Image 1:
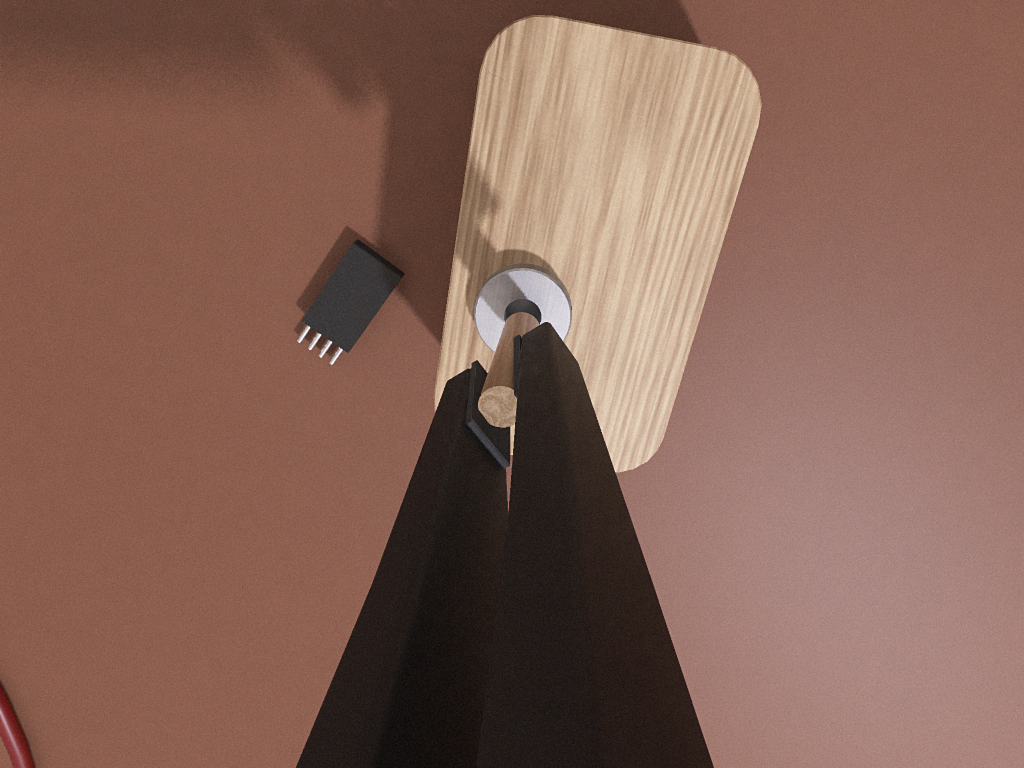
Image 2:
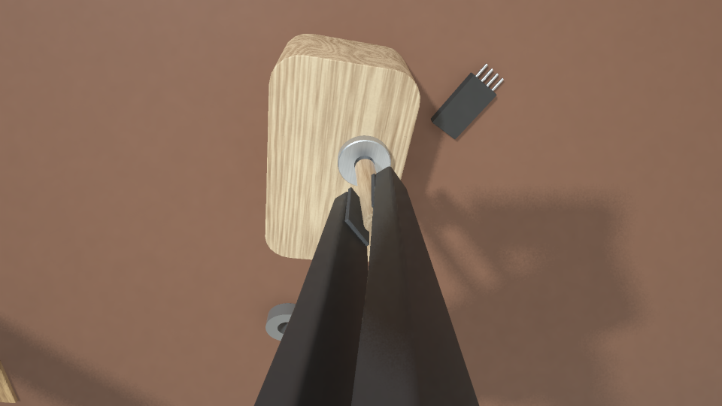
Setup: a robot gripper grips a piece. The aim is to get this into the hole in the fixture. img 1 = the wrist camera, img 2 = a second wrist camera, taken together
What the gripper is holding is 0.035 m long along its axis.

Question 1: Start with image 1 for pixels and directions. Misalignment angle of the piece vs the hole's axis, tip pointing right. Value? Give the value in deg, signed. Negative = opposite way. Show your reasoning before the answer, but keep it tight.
Tip at (522, 329)
30 mm back along its center line: (504, 393)
If it were straight, that would be at (513, 389)
The difference has a component of 7.9 px left
At about 6.01 px/mm, that's 7.9 / 6.01 = 1.3 mm
Its back end leans asin(1.3 / 30) = 2° that way, so its tip points right
Answer: 2

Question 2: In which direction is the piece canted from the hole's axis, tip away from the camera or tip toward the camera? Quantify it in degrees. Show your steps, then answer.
If it were straight, the piece would be seen about 20° from end-on
It's seen about 22° from end-on
Its back end leans 22 - 20 = 2° away from the camera, so its tip points toward the camera
Answer: Toward, 2°

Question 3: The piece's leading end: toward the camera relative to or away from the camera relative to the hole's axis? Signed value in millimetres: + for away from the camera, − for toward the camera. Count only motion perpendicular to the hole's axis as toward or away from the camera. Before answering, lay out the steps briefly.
Image 1: tip at (522, 329), hole at (522, 316)
Image 2: tip at (364, 167), hole at (364, 164)
Let g be the gap along the axis, d the offset away from image 1's camera, and s the offset to the right in image 1
s ≈ 0.2 mm
In image 1 it looks 2.5 mm out along the axis: 0.32 g + 0.95 d = 2.5
In image 2 it looks 1.1 mm out along the axis: 0.49 g - 0.85 d - 0.18 s = 1.1
Solving: g = 4.3 mm, d = 1.2 mm
Answer: 1.2
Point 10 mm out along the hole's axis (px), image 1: (520, 333)
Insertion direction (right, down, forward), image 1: [0.06, -0.41, 0.91]
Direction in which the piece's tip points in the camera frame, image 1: [0.11, -0.43, 0.90]
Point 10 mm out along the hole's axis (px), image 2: (365, 178)
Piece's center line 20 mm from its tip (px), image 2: (370, 196)
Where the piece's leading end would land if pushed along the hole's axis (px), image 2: (364, 162)
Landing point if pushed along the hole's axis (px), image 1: (523, 322)
